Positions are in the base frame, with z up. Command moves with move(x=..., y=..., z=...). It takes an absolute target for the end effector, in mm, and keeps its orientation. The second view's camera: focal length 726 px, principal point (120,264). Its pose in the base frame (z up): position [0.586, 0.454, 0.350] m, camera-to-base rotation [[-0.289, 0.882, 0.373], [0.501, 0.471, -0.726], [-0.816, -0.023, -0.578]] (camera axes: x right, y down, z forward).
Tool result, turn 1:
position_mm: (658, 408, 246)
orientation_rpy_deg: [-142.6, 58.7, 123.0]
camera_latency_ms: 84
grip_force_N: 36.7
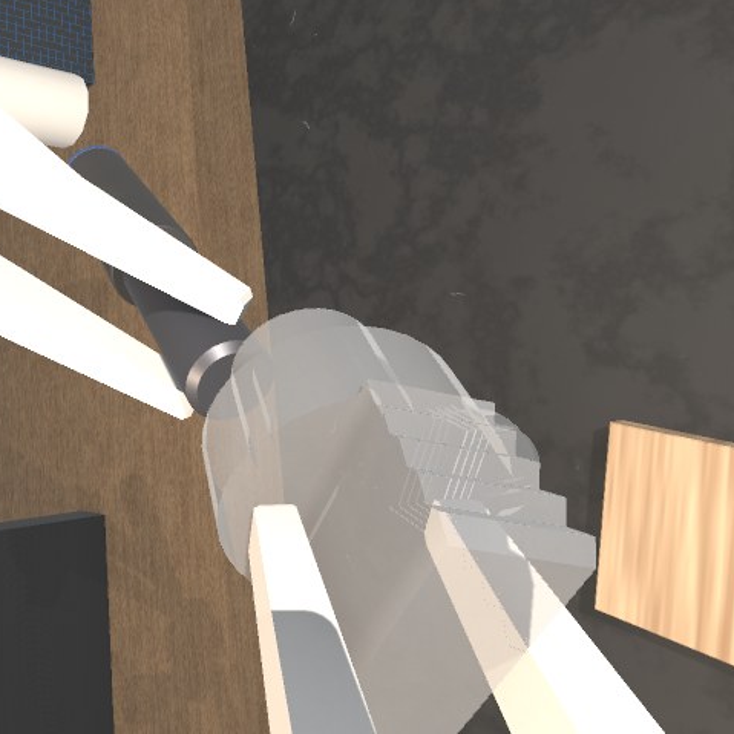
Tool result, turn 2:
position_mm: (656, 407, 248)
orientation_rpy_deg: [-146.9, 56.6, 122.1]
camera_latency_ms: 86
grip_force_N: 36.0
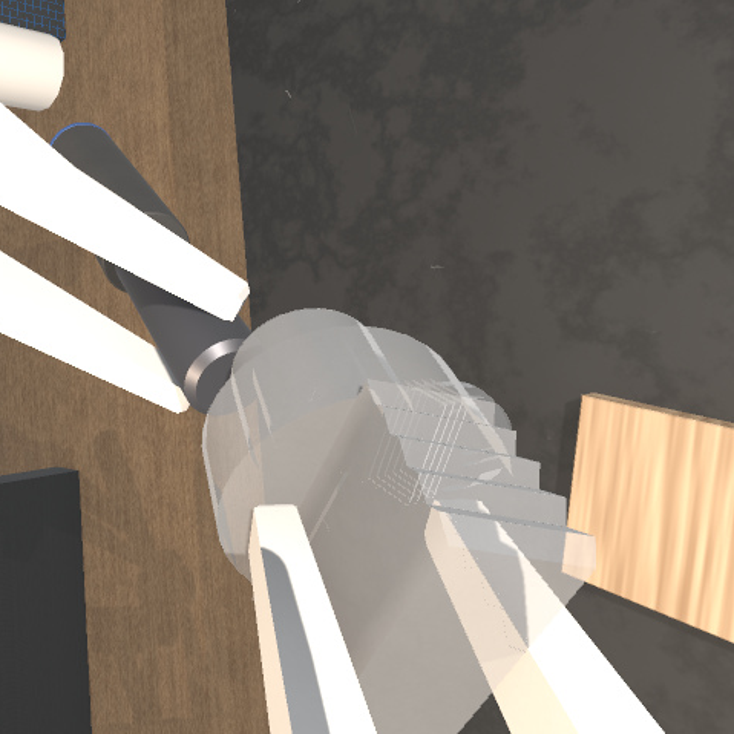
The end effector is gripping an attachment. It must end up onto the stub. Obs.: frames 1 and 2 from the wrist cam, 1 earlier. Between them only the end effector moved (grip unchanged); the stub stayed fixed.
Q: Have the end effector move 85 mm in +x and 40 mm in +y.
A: move(x=741, y=447, z=248)
